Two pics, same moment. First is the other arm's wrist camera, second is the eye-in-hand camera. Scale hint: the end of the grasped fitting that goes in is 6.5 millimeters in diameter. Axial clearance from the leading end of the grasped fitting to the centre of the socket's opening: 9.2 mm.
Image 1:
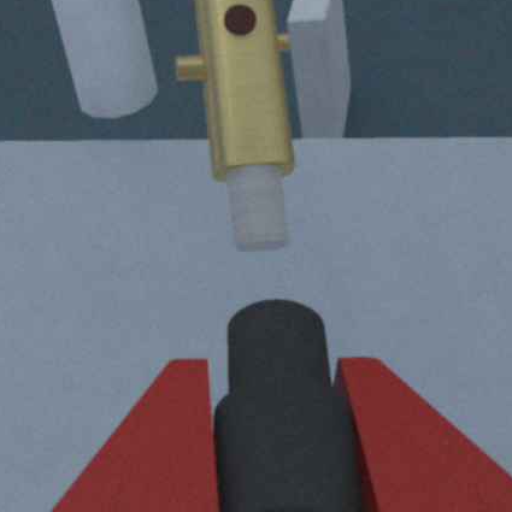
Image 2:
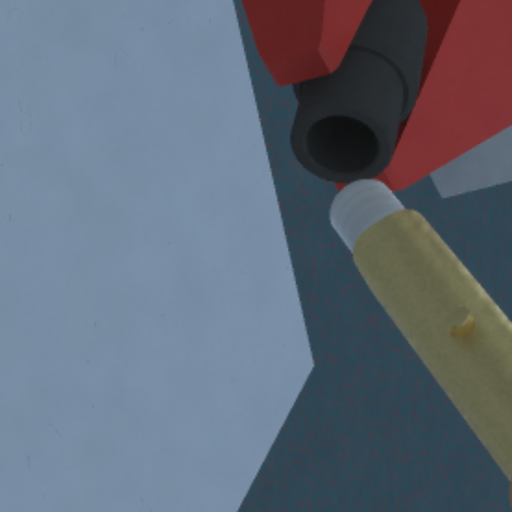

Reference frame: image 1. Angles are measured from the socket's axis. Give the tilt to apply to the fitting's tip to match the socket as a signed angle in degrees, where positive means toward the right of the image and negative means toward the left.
-3°

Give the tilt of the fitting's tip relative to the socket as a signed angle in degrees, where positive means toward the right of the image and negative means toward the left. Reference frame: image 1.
+3°

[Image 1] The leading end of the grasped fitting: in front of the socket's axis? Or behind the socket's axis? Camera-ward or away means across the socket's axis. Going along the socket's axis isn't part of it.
In front

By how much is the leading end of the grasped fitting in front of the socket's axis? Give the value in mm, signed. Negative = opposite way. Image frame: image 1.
2.8

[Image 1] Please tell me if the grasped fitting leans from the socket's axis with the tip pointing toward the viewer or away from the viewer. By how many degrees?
Away, 31°

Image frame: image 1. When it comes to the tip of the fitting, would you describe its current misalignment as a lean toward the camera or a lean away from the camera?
Away

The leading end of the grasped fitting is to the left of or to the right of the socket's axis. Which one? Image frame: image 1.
Left

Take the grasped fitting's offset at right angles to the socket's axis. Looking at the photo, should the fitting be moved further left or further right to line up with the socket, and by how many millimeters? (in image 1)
Further right, 0.9 mm
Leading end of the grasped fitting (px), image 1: (262, 246)
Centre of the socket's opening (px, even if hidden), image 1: (275, 327)
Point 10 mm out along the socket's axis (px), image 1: (270, 256)
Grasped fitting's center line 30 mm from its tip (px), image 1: (235, 12)
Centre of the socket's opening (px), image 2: (341, 146)
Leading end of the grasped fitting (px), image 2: (359, 206)
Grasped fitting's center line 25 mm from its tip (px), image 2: (478, 358)
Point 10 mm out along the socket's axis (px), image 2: (328, 209)
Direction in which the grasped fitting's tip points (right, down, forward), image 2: [-0.53, -0.49, 0.70]
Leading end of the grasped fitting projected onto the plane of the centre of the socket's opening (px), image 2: (371, 148)
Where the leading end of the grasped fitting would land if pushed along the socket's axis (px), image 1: (265, 311)

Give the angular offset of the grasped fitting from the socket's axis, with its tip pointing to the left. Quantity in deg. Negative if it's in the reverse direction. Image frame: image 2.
29

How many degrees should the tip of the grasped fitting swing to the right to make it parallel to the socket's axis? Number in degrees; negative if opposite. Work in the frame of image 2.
29
